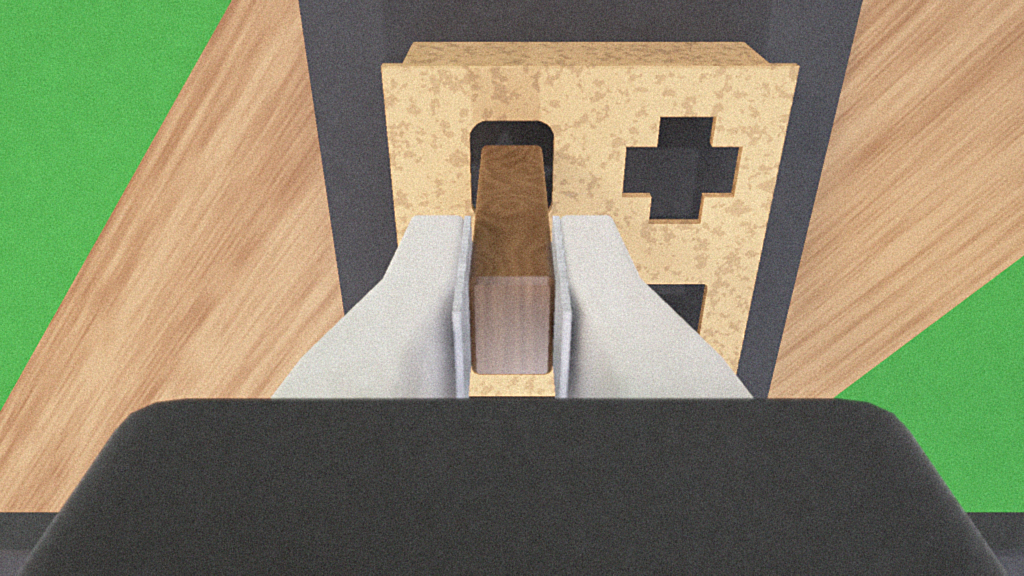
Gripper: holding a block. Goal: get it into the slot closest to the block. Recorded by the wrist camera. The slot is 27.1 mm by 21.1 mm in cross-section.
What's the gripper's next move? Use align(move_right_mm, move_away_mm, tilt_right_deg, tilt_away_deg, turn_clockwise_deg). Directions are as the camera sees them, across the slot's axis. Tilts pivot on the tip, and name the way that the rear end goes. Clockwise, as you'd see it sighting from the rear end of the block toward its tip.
align(0.0, -0.9, 0, 0, 0)
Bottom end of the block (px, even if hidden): [511, 183]
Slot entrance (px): [511, 172]
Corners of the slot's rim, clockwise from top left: [468, 120], [555, 120], [551, 220], [471, 220]
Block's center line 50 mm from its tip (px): [511, 288]
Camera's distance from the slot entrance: 18.5 cm
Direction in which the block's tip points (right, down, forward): [0.00, -0.52, 0.85]
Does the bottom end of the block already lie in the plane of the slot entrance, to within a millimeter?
No
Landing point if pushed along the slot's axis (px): [511, 175]
